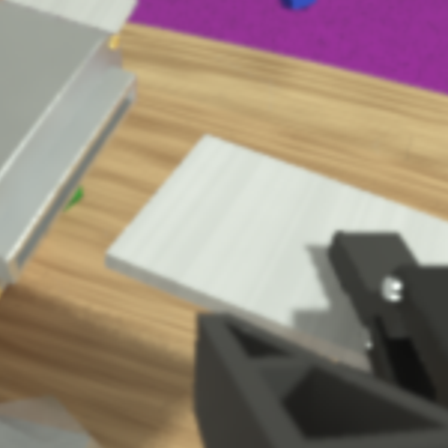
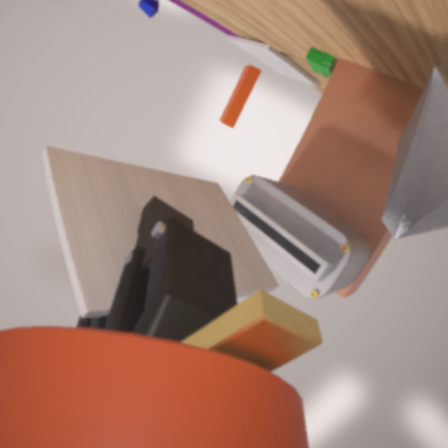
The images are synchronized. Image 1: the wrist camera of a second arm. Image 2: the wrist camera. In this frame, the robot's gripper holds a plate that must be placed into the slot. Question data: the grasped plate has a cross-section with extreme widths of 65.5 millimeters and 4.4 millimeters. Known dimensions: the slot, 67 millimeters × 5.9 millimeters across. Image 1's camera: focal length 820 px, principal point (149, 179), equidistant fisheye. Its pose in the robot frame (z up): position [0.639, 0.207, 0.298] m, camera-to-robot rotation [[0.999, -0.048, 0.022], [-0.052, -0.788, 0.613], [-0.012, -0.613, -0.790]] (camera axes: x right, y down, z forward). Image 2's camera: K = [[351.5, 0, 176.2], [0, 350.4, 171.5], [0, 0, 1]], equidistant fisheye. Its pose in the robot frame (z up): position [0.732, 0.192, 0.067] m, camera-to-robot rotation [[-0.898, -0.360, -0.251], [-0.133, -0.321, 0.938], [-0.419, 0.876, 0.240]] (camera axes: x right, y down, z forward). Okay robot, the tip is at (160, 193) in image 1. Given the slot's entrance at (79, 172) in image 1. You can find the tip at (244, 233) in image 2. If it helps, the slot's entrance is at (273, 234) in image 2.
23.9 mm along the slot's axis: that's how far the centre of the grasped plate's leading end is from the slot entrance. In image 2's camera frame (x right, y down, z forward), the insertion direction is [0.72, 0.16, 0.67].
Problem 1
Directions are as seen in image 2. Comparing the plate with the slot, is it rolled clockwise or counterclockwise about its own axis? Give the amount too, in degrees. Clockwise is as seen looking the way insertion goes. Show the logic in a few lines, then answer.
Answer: Across its tip, its midline runs from (216, 185) to (276, 288)
Matched to the slot, that would run from (205, 200) to (291, 272)
So it's rolled about 19° clockwise
Answer: clockwise, 19°
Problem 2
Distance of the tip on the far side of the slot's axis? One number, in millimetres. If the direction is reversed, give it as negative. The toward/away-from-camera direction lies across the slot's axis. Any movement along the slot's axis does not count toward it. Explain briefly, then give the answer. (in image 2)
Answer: Image 2: tip at (244, 233), slot at (273, 234)
Image 1: tip at (160, 193), slot at (79, 172)
Let g be the gap along the axis, d the offset away from image 2's camera, and s the offset downward in image 2
s ≈ 0.2 mm
In image 2 it looks 14.5 mm out along the axis: 0.51 g + 0.86 d = 14.5
In image 1 it looks 22.3 mm out along the axis: 0.94 g + 0.01 d - 0.35 s = 22.3
Solving: g = 23.8 mm, d = 2.8 mm
Answer: 2.8
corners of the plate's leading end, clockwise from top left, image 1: (205, 134), (202, 146), (103, 266), (105, 252)
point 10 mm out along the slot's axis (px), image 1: (110, 185)
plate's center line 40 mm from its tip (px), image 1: (299, 245)
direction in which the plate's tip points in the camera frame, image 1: [-0.90, -0.34, 0.28]
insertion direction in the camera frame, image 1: [-0.90, -0.34, 0.28]
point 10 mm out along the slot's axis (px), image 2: (263, 233)
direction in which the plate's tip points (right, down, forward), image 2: [0.72, 0.16, 0.67]
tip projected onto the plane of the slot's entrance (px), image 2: (269, 234)
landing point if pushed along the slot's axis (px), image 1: (82, 163)
